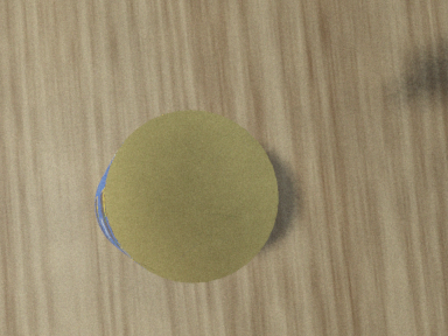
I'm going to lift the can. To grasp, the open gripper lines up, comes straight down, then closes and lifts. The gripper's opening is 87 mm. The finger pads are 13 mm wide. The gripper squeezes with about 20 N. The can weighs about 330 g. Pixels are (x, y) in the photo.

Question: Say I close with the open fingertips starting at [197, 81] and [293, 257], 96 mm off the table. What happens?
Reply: It slips out as the fingers close.
